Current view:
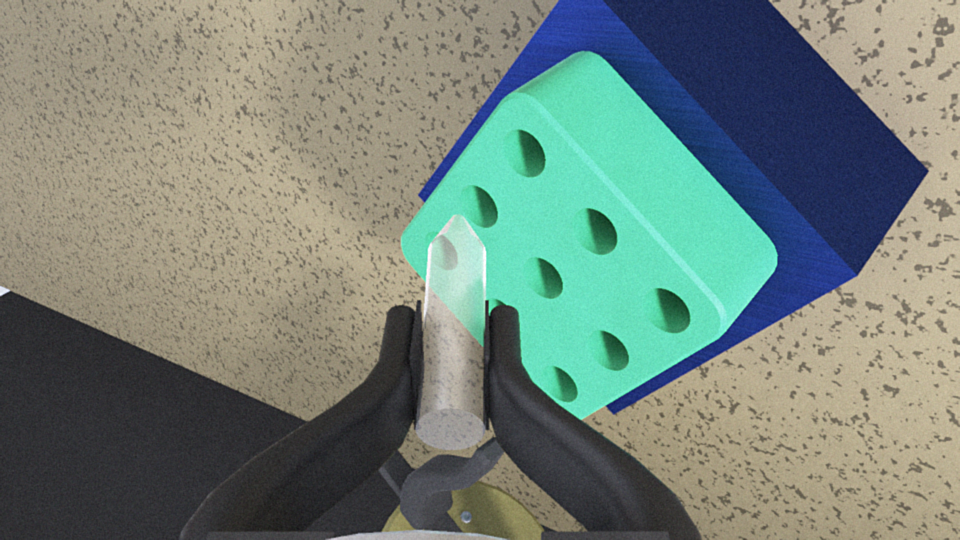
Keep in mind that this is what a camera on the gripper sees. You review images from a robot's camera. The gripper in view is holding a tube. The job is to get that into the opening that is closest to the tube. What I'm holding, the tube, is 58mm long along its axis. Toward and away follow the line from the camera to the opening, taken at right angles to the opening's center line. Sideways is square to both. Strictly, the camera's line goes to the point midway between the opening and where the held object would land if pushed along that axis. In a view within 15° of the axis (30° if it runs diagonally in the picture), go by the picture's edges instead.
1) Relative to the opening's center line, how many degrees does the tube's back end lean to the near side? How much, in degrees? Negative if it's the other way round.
24
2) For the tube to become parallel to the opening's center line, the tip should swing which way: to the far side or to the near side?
near side
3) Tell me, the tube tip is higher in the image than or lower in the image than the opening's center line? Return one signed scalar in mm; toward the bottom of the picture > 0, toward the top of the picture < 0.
4
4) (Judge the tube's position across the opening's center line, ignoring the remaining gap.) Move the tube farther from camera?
Yes
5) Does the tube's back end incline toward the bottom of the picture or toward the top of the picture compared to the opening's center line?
down
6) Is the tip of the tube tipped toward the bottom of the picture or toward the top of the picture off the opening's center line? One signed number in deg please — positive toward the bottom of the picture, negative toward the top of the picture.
-30
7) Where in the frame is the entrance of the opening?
(523, 153)
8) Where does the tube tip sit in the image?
(458, 219)
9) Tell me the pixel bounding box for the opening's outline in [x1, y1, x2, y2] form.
[502, 129, 545, 177]
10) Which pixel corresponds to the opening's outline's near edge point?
(539, 142)
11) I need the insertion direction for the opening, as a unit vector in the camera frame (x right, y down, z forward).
[0.61, -0.49, 0.62]
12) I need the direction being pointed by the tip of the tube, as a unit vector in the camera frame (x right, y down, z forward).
[0.01, -0.69, 0.73]
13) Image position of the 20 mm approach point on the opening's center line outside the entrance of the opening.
(475, 188)
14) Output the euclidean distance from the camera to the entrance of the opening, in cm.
22.1 cm
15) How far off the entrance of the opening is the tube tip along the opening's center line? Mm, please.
32 mm
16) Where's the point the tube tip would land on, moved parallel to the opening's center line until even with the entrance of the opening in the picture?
(538, 160)
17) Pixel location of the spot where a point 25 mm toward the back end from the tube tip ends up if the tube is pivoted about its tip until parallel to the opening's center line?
(383, 274)
